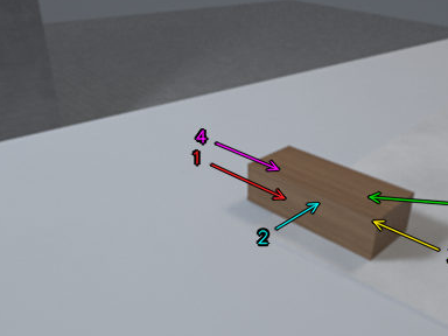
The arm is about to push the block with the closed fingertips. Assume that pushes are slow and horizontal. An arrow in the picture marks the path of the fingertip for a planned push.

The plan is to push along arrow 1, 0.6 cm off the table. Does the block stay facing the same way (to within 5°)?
No
